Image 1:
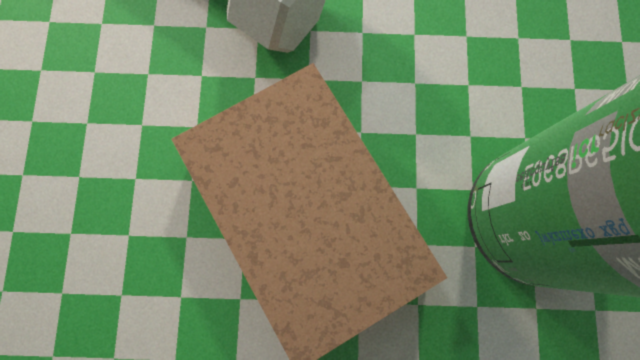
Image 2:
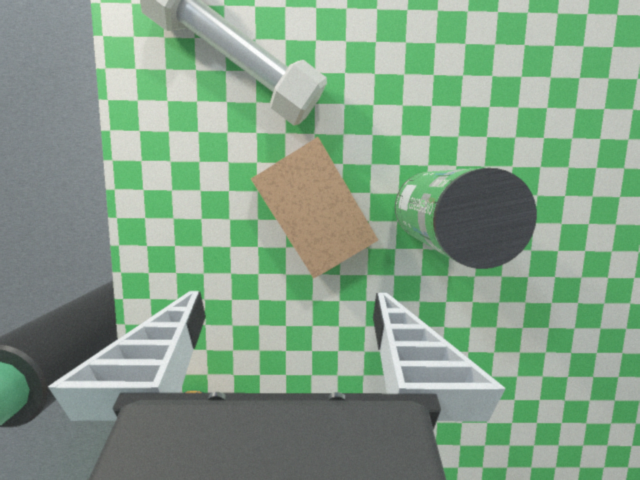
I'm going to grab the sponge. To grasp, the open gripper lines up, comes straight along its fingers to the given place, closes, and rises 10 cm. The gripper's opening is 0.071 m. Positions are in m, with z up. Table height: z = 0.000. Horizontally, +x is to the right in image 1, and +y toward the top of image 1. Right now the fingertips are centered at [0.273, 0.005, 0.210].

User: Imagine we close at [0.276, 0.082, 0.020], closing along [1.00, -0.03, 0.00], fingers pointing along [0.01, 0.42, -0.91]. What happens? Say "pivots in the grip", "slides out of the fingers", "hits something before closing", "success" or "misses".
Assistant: slides out of the fingers
